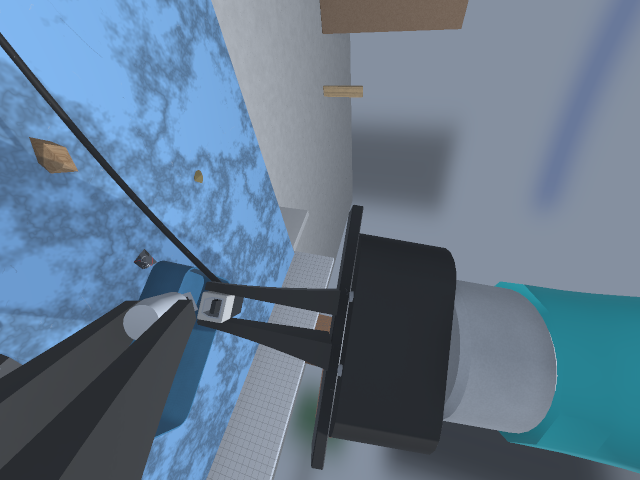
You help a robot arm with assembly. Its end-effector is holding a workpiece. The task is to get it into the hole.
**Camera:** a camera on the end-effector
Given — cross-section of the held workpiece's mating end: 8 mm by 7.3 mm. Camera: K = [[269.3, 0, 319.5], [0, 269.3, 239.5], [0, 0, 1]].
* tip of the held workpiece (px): [186, 304]
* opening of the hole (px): [212, 307]
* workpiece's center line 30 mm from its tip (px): [147, 319]
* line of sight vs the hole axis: 20.0°
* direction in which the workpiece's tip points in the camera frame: [-0.10, 0.08, 0.99]
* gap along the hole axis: 21.2 mm
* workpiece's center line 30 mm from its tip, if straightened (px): [141, 314]
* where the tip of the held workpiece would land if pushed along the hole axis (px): [205, 299]
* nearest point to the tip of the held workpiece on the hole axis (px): [193, 313]
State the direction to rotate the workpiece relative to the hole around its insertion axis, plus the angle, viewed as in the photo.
clockwise, 34.8°
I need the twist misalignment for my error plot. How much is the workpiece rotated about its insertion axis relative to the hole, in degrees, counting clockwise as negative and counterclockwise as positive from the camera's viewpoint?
34.8°
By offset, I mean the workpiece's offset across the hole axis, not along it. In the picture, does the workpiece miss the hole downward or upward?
It misses upward in the picture.
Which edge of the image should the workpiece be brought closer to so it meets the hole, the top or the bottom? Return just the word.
bottom
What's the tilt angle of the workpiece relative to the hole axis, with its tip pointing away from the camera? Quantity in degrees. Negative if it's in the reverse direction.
2.8
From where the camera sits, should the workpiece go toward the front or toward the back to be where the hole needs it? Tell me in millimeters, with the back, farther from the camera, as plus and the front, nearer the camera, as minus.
-2.4 mm
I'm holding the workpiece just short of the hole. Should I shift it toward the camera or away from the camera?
I should shift it toward the camera.
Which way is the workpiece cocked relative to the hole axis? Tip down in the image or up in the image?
up
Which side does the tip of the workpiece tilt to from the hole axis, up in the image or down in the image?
up
